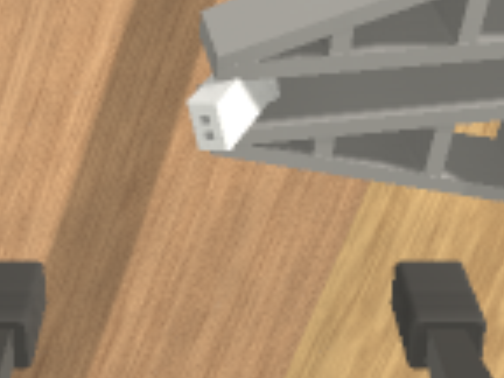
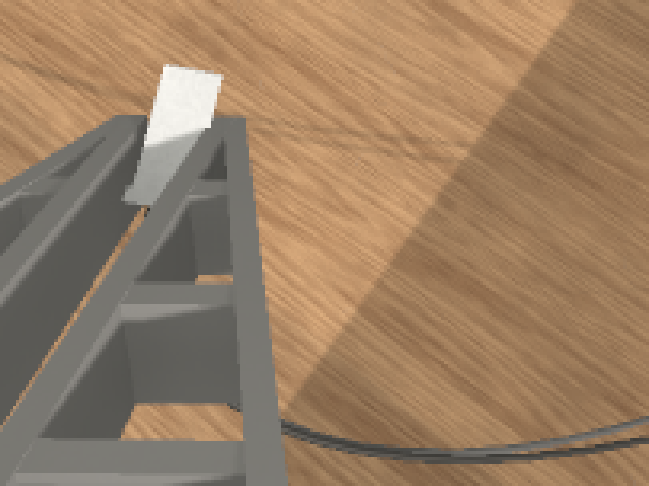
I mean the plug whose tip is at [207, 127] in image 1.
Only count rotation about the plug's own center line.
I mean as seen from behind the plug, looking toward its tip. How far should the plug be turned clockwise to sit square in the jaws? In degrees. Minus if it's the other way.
-20
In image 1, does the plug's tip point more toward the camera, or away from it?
Toward
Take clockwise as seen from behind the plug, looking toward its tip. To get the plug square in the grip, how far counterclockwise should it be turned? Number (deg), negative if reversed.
20
